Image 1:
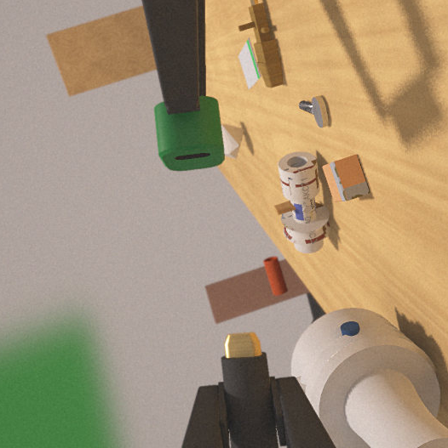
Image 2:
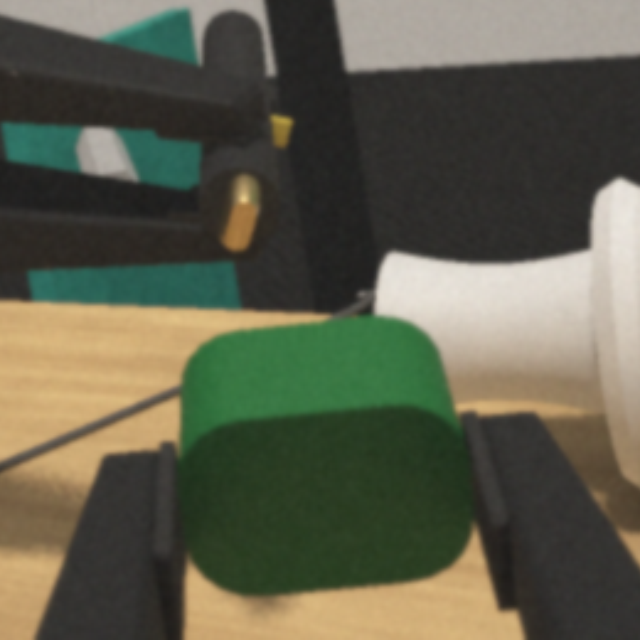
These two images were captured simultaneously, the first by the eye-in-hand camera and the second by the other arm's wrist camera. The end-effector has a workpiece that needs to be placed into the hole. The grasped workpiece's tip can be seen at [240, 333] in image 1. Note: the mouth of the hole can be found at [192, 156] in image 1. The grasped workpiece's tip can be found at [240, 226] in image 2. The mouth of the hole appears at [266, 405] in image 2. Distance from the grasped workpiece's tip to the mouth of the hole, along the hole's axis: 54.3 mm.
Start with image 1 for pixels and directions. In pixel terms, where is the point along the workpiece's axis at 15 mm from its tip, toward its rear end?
[247, 388]
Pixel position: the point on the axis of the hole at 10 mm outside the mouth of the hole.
[195, 187]
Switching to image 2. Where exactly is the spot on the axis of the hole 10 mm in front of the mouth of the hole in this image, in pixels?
[263, 351]
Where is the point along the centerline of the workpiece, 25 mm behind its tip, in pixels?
[237, 151]
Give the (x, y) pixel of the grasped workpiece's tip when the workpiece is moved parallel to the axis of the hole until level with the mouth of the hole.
[251, 472]
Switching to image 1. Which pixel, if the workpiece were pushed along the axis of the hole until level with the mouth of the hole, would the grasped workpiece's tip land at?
[218, 150]
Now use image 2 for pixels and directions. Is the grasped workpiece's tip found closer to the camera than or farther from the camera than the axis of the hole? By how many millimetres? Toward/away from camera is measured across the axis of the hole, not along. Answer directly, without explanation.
8 mm farther
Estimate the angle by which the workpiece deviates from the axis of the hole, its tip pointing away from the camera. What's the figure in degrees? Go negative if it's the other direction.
0
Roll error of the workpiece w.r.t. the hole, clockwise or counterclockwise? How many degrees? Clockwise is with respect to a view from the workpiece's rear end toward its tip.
20° counterclockwise
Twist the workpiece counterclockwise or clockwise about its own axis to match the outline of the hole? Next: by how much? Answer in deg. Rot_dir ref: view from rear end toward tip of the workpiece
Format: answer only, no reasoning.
20° clockwise
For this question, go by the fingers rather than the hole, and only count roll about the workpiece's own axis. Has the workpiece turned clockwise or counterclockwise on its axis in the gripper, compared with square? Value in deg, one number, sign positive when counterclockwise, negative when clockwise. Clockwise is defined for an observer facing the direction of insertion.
20
